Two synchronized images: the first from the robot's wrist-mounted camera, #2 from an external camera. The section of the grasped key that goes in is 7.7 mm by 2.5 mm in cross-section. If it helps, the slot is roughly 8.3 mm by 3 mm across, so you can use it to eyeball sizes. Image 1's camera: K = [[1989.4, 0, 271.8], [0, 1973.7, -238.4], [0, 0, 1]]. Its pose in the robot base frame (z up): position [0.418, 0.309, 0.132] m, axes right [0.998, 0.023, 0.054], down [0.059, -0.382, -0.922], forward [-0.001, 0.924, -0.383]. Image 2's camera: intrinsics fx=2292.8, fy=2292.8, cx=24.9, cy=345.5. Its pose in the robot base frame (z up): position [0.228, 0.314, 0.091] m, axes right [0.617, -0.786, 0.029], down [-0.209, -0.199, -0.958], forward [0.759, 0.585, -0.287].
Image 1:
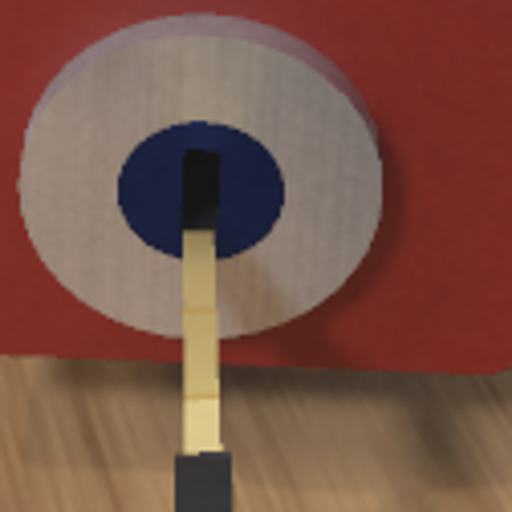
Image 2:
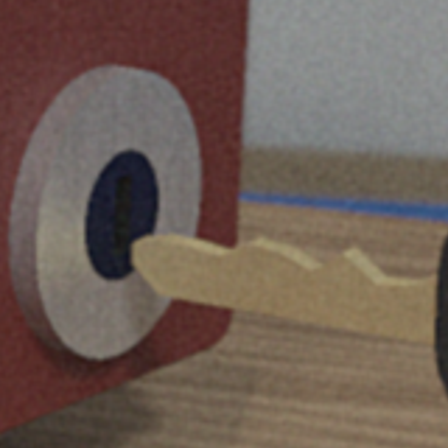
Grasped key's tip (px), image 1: (198, 243)
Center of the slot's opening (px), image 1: (201, 192)
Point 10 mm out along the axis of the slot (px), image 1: (197, 267)
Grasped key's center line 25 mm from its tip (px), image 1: (202, 455)
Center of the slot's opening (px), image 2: (122, 215)
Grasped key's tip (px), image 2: (139, 251)
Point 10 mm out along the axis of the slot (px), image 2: (205, 231)
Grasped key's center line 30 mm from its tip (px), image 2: (409, 296)
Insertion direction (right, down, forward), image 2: [-0.80, -0.19, 0.56]
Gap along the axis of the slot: 2.3 mm
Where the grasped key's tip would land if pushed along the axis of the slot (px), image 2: (121, 247)
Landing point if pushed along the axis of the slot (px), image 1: (199, 226)
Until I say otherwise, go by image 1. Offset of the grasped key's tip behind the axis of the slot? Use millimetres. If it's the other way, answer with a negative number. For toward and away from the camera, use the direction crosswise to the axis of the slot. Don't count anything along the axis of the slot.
3.3
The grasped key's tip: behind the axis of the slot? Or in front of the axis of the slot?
Behind
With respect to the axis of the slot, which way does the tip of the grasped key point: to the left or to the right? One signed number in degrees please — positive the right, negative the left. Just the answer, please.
-2.3
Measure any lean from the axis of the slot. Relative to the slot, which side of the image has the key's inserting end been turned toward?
Left
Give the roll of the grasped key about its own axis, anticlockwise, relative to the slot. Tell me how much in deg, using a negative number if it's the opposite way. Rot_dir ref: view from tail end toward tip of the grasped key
3.1
